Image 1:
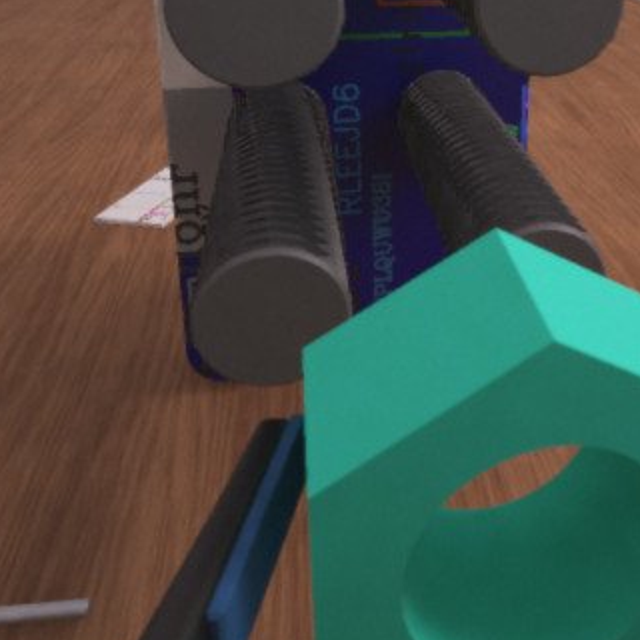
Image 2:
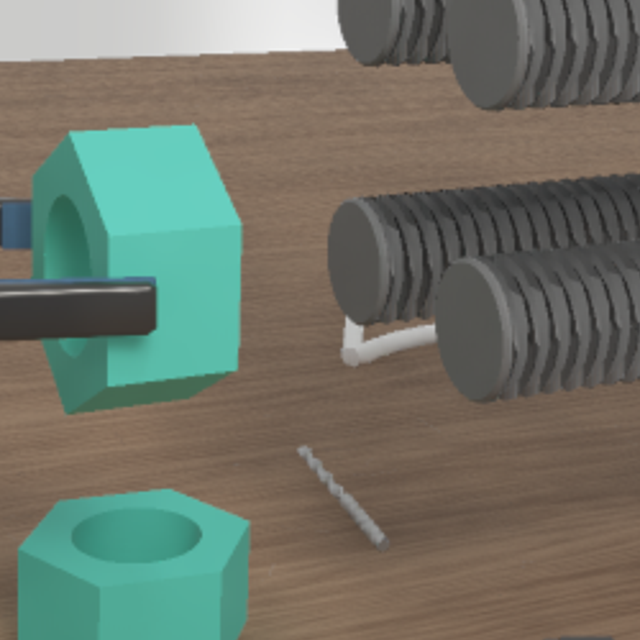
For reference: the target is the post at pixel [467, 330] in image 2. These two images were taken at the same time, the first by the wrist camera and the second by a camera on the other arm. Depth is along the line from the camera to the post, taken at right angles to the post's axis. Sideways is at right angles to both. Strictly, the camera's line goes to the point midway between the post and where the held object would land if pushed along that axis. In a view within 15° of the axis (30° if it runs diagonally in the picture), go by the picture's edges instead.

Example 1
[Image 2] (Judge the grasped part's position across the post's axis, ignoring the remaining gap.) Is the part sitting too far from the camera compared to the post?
Yes
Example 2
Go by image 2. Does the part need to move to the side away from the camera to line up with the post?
No
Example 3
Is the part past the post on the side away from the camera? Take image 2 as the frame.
Yes
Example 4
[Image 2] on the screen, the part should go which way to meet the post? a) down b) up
a
